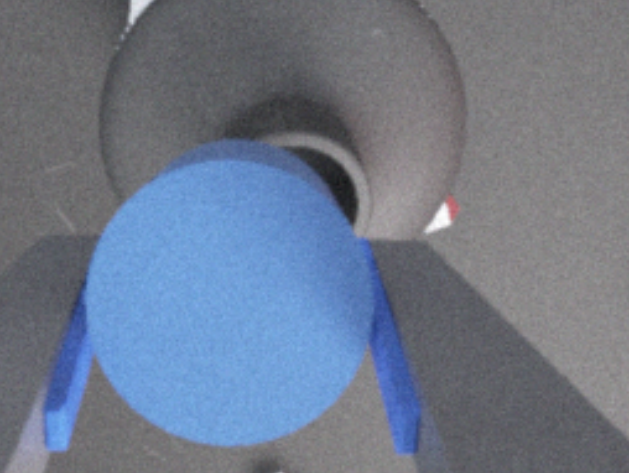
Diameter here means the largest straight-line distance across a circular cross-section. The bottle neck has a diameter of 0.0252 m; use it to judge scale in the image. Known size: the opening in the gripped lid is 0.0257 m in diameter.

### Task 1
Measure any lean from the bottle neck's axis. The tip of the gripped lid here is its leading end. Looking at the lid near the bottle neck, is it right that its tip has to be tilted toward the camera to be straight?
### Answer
Yes

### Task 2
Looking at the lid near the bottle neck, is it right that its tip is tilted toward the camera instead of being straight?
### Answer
No

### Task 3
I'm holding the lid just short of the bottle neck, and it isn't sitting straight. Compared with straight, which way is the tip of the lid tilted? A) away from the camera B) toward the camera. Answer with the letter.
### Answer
A

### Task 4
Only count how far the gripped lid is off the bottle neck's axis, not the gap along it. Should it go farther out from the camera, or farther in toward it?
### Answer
Farther out from the camera, 1.3 mm.

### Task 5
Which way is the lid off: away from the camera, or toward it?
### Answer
toward

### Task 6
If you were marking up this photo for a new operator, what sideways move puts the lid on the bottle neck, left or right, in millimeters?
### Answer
Right, 8.6 mm

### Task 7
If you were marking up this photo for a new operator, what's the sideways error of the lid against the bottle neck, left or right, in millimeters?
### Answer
Left, 8.6 mm

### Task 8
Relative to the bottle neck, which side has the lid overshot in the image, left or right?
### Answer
Left
